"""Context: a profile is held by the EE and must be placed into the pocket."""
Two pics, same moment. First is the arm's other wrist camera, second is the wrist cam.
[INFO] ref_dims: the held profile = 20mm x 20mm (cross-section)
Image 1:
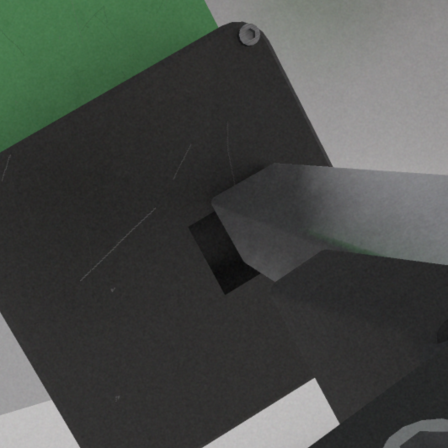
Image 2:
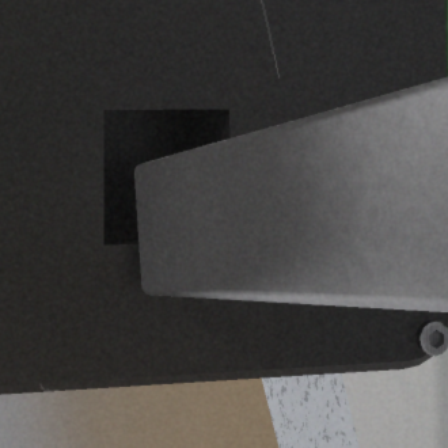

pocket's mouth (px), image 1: [240, 241]
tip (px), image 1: [261, 213]
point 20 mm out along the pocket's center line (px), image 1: [275, 249]
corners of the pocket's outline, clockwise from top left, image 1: [187, 226], [255, 186], [291, 255], [224, 295]
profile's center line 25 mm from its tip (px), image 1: [293, 224]
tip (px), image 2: [198, 226]
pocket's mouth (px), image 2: [167, 176]
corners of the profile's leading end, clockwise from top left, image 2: [133, 163], [251, 160], [262, 288], [142, 295]
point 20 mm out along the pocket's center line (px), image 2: [215, 186]
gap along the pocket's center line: 3 mm
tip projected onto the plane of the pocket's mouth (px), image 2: [192, 224]
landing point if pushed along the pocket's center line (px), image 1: [257, 213]

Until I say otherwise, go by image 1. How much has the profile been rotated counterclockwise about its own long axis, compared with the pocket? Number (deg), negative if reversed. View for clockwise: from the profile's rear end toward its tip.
1

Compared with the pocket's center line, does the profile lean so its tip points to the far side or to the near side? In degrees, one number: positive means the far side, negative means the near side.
8

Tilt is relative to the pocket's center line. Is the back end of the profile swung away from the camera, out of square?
No

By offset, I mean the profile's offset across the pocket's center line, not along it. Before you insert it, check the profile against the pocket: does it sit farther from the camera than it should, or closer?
Farther

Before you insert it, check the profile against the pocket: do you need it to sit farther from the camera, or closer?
Closer

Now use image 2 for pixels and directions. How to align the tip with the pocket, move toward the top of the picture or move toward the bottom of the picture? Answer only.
up

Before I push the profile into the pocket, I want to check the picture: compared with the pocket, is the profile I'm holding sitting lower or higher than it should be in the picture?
lower
